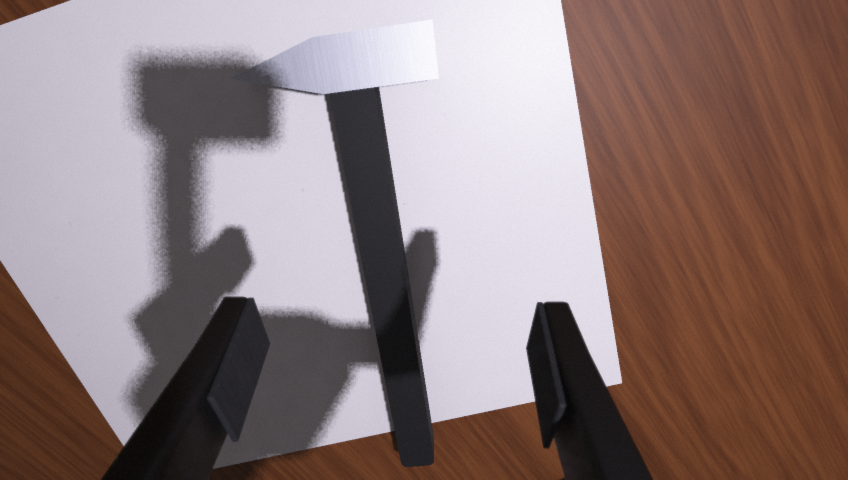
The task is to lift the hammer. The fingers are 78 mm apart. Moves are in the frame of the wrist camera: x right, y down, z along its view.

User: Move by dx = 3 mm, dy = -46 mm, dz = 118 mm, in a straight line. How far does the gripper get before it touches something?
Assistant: About 121 mm

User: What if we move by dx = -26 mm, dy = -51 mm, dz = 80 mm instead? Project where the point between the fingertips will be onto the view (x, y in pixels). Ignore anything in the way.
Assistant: (350, 182)

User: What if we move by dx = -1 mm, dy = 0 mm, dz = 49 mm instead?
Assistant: (399, 301)

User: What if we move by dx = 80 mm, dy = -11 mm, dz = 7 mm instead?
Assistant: (657, 282)
